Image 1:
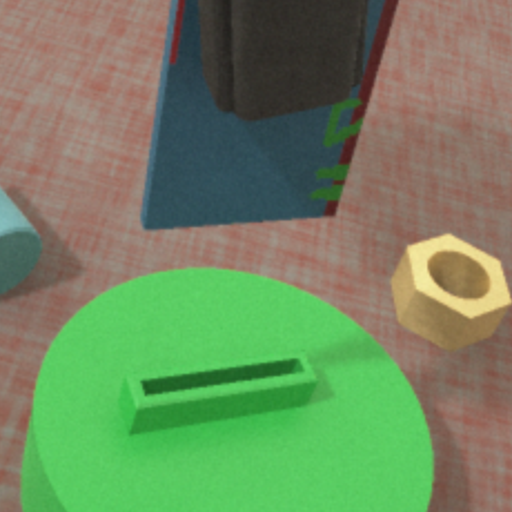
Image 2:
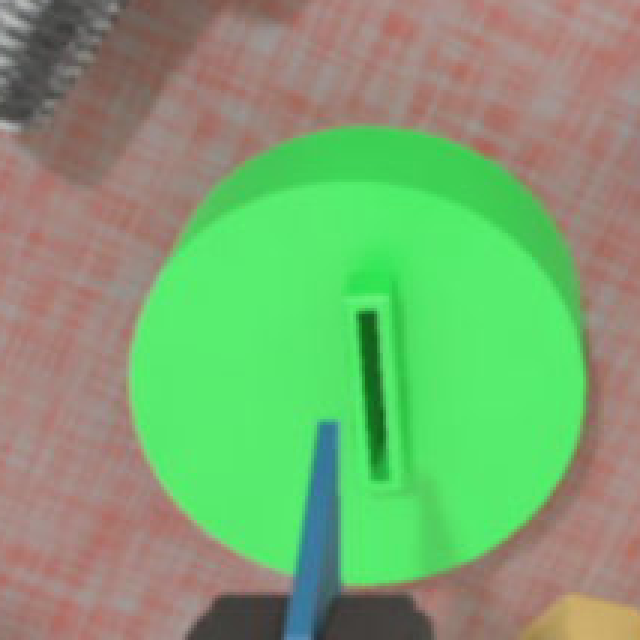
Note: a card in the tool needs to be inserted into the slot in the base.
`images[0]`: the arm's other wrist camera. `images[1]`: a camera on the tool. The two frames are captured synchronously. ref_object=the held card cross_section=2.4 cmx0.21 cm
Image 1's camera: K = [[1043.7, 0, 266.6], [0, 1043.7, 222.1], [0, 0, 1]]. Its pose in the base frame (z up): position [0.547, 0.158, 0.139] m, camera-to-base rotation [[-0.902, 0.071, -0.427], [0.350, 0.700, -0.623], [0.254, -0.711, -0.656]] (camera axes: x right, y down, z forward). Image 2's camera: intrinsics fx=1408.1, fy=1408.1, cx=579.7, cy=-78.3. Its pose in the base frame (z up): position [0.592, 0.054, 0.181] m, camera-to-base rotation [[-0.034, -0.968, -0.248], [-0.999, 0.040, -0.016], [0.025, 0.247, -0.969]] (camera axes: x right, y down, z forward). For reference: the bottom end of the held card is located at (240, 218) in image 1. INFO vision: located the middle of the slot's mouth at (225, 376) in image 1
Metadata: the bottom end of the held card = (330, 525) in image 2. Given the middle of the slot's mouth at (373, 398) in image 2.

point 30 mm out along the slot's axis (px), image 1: (280, 226)
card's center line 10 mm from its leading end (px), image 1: (254, 151)
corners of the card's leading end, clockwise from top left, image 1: (139, 220), (328, 206), (334, 217), (143, 232)
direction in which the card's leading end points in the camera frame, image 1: [-0.18, 0.76, 0.63]
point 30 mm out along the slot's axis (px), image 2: (340, 562)
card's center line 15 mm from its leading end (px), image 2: (318, 626)
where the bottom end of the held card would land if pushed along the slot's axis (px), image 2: (368, 354)
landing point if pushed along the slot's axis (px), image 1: (185, 383)
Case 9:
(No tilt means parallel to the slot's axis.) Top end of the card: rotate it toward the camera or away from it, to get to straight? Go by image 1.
Toward
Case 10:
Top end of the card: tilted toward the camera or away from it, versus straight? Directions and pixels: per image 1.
Away
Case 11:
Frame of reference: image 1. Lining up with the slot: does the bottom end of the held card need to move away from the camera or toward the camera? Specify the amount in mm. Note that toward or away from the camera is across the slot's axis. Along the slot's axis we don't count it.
away, 3.6 mm
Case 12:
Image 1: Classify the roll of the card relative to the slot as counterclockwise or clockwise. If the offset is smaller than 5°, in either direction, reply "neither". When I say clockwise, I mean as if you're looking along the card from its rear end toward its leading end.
neither
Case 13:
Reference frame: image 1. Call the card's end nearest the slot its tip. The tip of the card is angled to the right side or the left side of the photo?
It is angled to the right side.
